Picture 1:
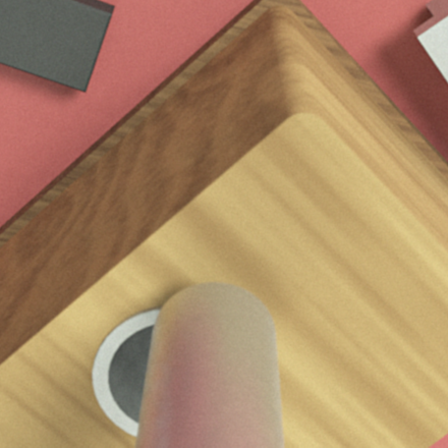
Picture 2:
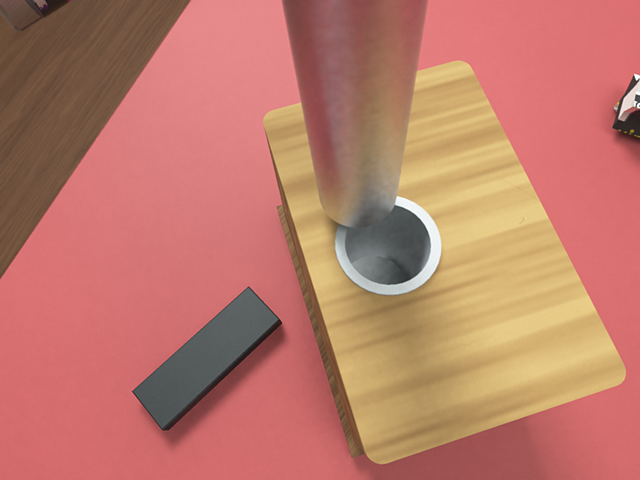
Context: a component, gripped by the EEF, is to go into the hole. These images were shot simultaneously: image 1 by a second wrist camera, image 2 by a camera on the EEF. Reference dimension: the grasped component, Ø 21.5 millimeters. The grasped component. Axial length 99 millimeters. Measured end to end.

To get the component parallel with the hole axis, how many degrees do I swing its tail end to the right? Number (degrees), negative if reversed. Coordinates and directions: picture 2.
3

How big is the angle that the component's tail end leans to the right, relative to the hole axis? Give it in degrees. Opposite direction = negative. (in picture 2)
-3

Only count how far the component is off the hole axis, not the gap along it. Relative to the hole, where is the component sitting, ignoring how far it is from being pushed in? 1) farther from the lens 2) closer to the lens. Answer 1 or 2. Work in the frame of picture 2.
1

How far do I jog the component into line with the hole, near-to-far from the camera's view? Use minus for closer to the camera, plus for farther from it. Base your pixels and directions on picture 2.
-10 mm
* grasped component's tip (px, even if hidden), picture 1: [214, 333]
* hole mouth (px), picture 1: [173, 378]
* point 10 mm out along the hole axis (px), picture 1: [171, 410]
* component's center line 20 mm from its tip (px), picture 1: [212, 395]
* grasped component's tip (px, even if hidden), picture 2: [357, 193]
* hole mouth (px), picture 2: [387, 243]
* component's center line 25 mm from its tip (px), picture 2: [357, 145]
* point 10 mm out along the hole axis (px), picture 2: [392, 230]
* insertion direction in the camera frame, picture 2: [0.02, 0.35, 0.94]
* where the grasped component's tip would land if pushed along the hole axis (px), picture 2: [356, 202]
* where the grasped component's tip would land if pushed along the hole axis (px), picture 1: [214, 316]
